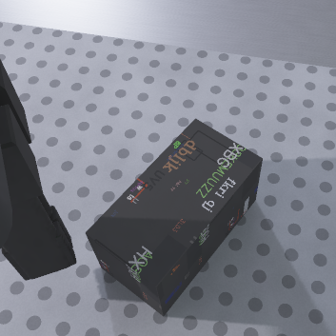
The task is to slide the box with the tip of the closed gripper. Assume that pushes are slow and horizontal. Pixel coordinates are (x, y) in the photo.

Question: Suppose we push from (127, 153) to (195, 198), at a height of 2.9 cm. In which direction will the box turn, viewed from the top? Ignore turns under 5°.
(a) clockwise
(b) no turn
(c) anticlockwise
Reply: a
